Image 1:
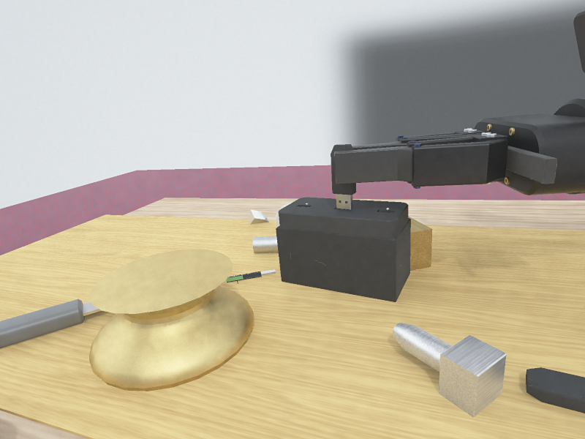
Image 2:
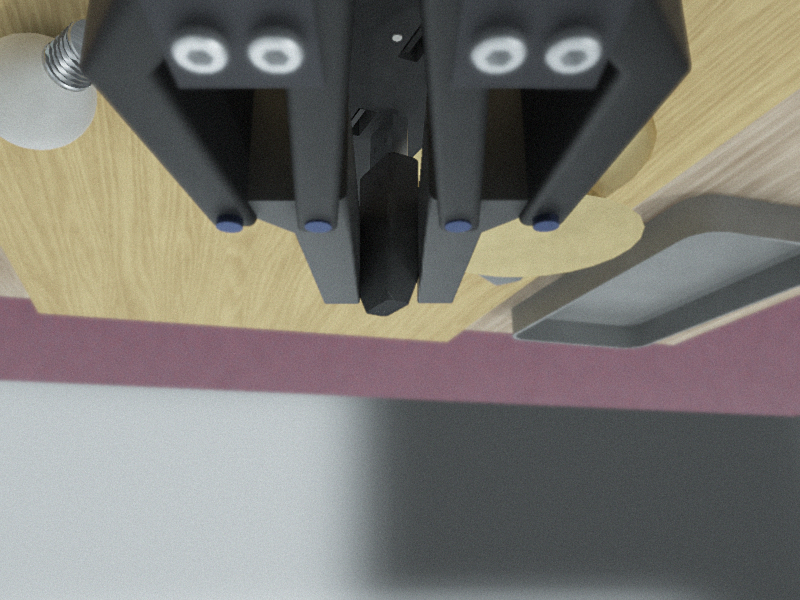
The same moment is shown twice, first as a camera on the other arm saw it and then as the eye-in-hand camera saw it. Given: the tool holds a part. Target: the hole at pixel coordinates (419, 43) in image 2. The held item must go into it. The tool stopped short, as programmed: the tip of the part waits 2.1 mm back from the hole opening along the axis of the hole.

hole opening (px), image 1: (385, 211)
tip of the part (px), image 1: (344, 208)
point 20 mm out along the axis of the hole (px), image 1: (385, 184)
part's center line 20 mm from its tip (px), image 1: (343, 182)
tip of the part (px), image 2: (388, 127)
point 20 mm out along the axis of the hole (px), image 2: (421, 125)
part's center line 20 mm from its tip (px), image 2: (388, 198)
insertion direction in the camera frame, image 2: [-0.01, -0.95, 0.31]
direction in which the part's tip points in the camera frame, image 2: [0.00, -0.95, 0.32]
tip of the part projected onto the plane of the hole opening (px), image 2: (388, 119)
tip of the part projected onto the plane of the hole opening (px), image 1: (344, 211)

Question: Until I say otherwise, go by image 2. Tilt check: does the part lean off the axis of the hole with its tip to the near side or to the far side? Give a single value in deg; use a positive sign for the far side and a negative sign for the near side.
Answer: 0.7

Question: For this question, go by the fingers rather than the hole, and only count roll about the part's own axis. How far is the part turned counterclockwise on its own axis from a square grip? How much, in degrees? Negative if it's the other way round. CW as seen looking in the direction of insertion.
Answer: -28.4

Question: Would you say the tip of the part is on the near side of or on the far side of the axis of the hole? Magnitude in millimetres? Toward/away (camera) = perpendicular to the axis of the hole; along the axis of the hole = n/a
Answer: far side, 29.7 mm

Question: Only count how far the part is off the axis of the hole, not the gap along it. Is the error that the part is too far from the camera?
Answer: Yes

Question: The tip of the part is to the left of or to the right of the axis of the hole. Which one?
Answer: left

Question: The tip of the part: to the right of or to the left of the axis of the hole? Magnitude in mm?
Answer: left, 7.3 mm

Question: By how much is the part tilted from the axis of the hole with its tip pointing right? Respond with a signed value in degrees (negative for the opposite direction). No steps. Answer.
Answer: 0.8
